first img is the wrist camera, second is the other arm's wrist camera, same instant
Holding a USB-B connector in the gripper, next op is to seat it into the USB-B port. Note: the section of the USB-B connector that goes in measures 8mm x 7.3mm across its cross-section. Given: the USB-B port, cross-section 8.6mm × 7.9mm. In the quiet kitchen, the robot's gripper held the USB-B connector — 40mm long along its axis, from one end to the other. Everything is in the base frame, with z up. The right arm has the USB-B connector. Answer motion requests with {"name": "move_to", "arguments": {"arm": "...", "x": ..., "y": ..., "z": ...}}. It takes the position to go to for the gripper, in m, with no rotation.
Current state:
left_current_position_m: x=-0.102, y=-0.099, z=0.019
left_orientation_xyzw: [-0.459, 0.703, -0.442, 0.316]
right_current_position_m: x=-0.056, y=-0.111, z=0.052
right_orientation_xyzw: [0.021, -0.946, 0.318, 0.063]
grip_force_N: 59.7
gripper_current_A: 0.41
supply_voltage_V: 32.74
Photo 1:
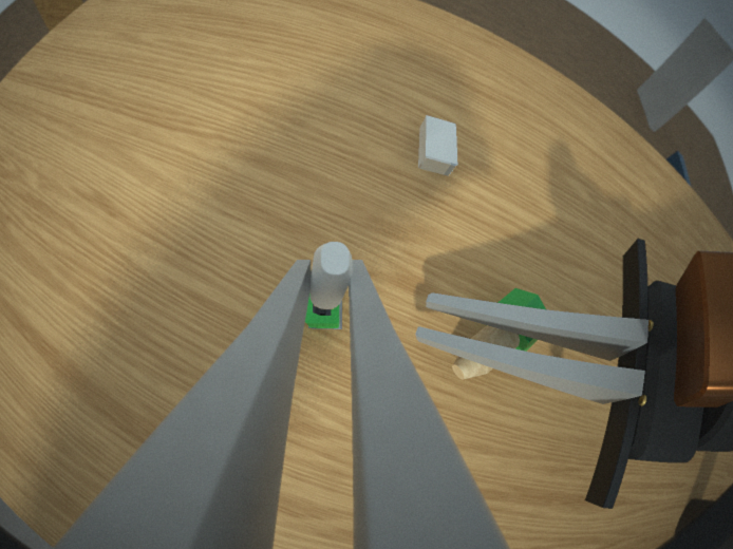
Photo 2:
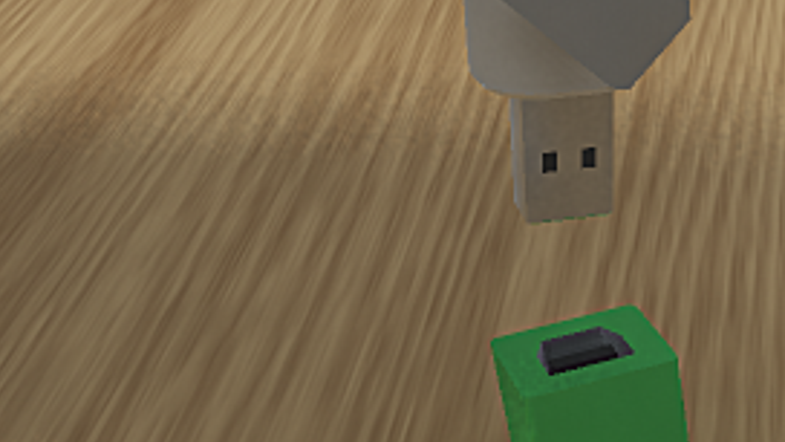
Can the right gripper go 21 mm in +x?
{"name": "move_to", "arguments": {"arm": "right", "x": -0.035, "y": -0.111, "z": 0.052}}
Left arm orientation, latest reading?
[-0.459, 0.703, -0.442, 0.316]
